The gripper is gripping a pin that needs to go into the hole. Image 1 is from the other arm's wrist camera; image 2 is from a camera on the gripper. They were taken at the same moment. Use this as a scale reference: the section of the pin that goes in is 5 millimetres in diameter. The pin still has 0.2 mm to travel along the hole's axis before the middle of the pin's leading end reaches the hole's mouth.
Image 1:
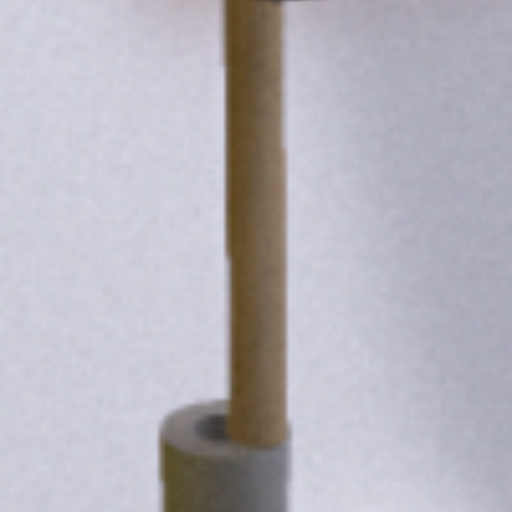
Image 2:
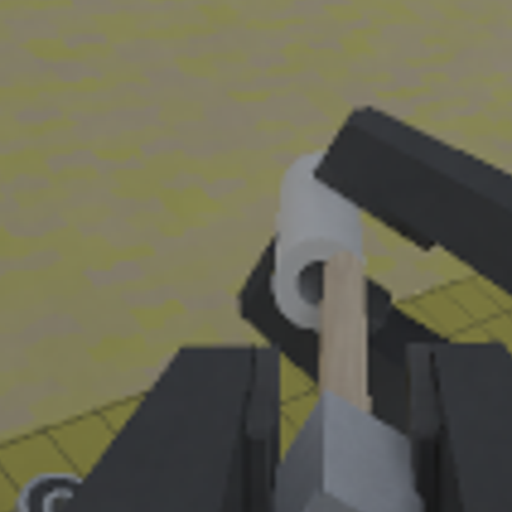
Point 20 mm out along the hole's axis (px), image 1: (225, 203)
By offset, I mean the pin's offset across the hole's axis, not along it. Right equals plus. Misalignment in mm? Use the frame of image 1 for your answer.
2.8 mm
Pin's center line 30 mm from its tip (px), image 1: (254, 88)
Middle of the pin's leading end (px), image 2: (344, 272)
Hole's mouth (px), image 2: (319, 283)
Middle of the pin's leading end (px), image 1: (258, 434)
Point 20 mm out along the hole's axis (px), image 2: (319, 349)
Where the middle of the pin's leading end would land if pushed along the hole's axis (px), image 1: (258, 437)
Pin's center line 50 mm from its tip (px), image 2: (342, 468)
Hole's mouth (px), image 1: (225, 427)
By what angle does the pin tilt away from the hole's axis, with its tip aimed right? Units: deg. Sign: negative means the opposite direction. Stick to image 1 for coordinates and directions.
+1
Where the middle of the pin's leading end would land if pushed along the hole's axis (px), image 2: (344, 271)
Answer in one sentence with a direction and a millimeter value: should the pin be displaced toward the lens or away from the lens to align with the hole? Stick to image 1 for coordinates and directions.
It should be displaced 1.7 mm away from the lens.
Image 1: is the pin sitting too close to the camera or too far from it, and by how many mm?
too close to the camera, 1.7 mm
